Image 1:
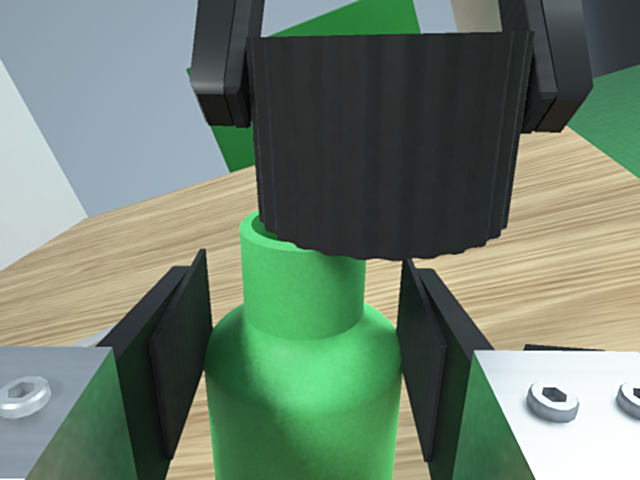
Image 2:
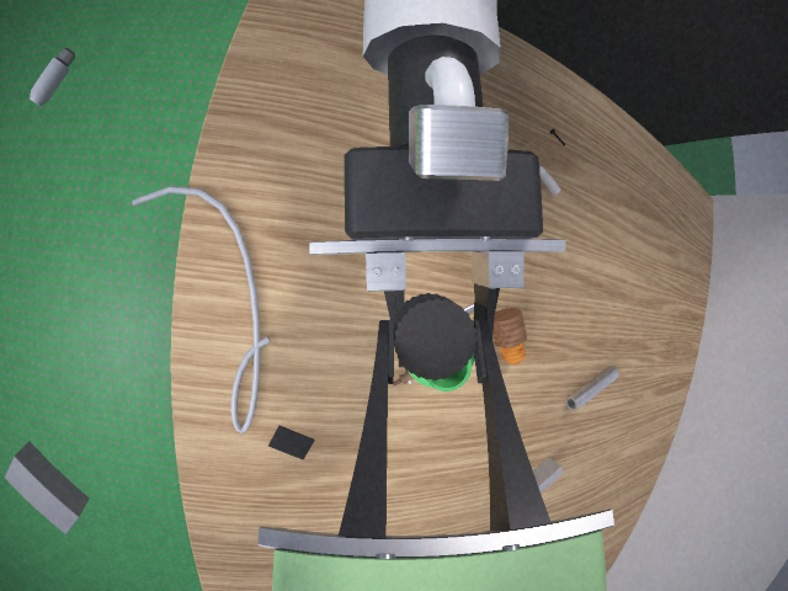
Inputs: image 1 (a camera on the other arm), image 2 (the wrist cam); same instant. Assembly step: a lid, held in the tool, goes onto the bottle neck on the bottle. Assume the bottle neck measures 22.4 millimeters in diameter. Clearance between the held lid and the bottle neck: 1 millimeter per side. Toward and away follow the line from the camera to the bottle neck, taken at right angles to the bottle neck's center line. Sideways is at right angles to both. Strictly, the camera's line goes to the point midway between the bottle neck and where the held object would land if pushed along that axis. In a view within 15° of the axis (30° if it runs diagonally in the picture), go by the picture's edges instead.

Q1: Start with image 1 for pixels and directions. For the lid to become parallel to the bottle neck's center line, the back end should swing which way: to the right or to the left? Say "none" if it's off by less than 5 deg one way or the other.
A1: none
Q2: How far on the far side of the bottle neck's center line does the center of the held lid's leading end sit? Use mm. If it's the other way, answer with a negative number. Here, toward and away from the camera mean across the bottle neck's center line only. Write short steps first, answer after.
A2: Image 1: leading end at (379, 209), bottle neck at (304, 222)
Image 2: leading end at (428, 329), bottle neck at (448, 369)
Let g be the gap along the axis, d the offset away from image 1's camera, and s the offset to the right in image 1
s ≈ 11.0 mm
In image 1 it looks 1.6 mm out along the axis: 0.93 g + 0.36 d - 0.03 s = 1.6
In image 2 it looks -18.5 mm out along the axis: 0.35 g + 0.82 d - 0.45 s = -18.5
Solving: g = 10.1 mm, d = -20.9 mm
So: -20.9
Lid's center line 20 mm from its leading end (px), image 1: (385, 36)
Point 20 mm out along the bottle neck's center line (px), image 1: (303, 104)
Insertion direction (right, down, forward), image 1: [-0.01, 0.92, 0.39]
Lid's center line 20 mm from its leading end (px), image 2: (436, 340)
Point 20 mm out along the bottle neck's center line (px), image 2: (456, 384)
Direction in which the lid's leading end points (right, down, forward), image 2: [-0.05, -0.11, 0.99]
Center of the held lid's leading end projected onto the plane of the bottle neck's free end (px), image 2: (425, 324)
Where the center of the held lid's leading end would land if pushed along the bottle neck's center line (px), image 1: (375, 280)
